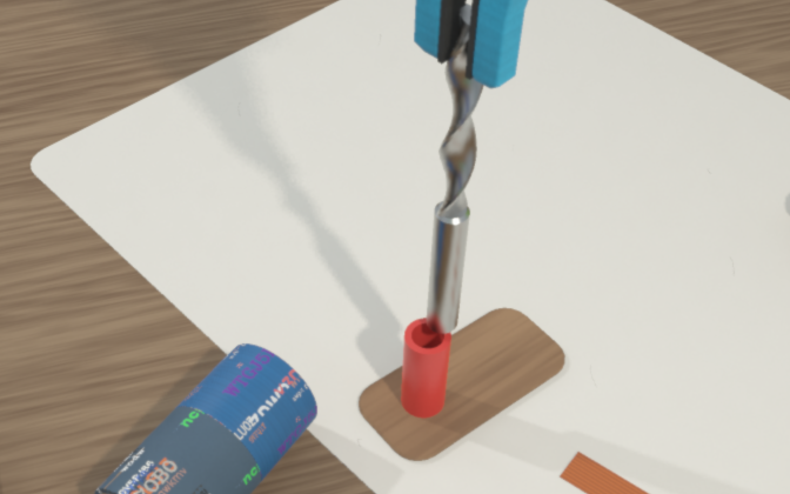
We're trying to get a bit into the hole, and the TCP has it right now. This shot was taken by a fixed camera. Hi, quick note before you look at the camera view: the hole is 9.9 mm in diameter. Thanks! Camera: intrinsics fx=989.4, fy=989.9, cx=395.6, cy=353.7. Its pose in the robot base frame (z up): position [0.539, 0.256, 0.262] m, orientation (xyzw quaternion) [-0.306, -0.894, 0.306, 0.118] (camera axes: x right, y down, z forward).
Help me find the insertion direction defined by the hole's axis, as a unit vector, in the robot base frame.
[0.00, 0.00, -1.00]
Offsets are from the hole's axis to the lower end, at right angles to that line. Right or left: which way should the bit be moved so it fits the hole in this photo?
left
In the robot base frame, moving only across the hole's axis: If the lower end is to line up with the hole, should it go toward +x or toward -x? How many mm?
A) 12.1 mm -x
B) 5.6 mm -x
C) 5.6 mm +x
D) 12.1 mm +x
C
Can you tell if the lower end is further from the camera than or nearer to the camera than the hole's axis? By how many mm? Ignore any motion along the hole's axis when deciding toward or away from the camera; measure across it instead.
Further, 4.1 mm
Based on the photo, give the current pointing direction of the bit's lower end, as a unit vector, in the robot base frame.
[0.00, 0.00, -1.00]
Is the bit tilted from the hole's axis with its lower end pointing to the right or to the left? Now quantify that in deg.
0°
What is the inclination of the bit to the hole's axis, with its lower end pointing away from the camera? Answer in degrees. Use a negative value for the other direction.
0
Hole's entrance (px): x=427, y=335
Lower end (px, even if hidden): x=441, y=323
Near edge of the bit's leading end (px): x=440, y=333
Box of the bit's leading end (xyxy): [429, 313, 454, 333]
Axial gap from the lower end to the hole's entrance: 1.4 mm
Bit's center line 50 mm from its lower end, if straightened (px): x=453, y=199
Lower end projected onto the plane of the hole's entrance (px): x=441, y=326
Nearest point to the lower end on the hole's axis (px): x=428, y=332
